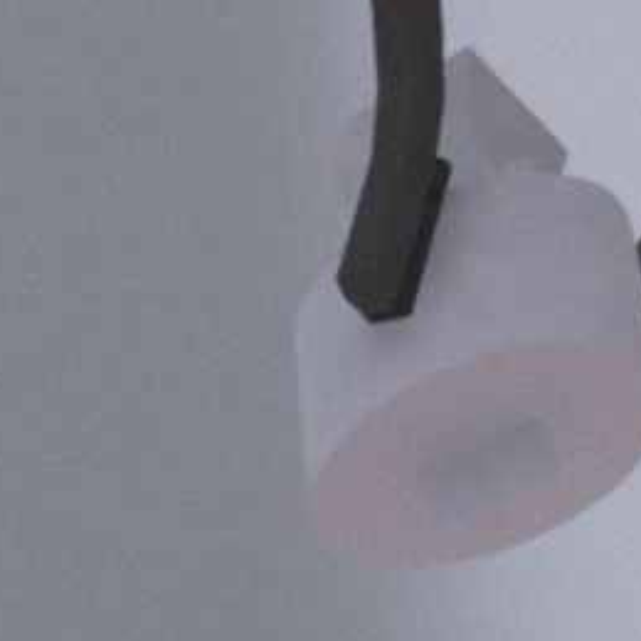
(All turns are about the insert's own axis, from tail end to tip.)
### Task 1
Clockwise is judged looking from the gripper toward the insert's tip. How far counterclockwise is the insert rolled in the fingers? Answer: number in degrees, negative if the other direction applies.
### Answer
5
